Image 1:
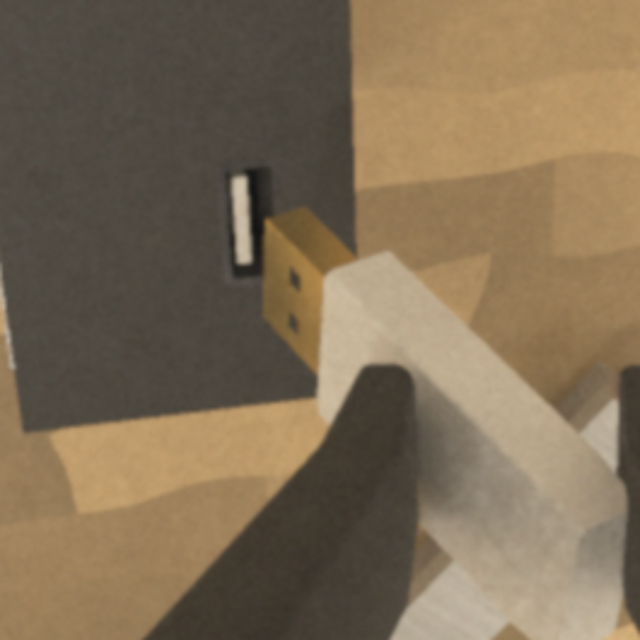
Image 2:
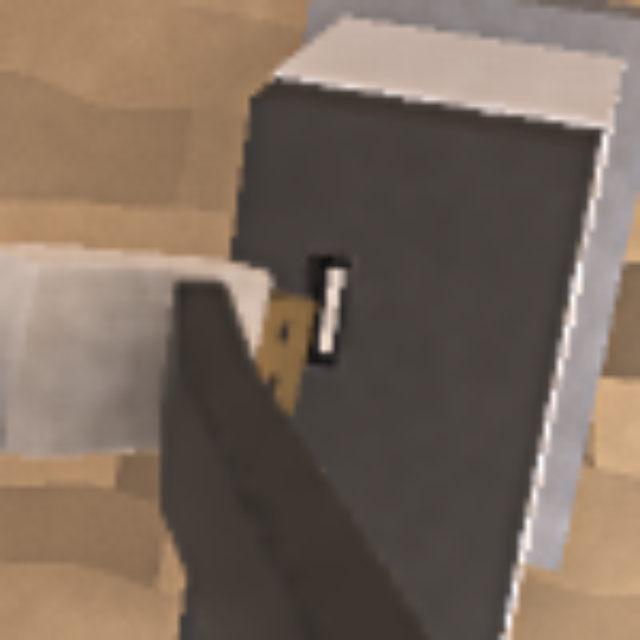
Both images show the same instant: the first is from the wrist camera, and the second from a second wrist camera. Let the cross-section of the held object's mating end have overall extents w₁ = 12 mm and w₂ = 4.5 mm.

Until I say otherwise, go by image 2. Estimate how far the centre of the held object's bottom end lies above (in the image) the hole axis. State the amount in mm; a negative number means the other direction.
-1.3

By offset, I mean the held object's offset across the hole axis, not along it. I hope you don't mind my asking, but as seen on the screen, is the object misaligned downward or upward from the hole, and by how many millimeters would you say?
Downward, 1.3 mm
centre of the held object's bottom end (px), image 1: (282, 261)
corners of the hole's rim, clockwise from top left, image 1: (224, 170), (272, 165), (277, 274), (232, 279)

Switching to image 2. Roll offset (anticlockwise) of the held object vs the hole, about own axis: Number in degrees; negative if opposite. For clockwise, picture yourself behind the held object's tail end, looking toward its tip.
0

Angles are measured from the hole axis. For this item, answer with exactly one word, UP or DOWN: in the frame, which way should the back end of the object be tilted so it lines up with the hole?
DOWN

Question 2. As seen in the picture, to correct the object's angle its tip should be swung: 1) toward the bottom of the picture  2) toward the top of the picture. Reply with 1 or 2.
2

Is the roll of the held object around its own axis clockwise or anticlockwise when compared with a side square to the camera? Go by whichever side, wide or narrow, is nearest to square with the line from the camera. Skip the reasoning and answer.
clockwise
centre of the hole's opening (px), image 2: (321, 311)
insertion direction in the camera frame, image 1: [-0.27, -0.53, 0.80]
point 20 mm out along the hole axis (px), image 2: (286, 363)
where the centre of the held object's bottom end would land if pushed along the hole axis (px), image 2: (308, 321)
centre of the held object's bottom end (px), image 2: (287, 353)
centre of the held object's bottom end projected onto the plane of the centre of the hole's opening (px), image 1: (262, 209)
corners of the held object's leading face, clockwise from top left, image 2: (281, 291), (318, 301), (293, 415), (257, 404)

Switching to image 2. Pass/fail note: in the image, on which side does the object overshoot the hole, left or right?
Left

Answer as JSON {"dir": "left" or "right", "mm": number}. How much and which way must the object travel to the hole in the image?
{"dir": "right", "mm": 1.4}
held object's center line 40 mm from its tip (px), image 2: (55, 351)
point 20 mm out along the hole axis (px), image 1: (284, 314)

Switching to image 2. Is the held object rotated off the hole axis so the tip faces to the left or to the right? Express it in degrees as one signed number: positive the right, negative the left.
20

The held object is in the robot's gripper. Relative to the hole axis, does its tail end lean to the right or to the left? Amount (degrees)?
left, 20 degrees
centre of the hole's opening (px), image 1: (251, 223)

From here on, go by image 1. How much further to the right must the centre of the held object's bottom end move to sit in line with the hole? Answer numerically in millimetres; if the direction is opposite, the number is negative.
-1.5

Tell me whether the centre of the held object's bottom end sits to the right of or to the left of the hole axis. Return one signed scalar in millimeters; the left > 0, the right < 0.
-1.5
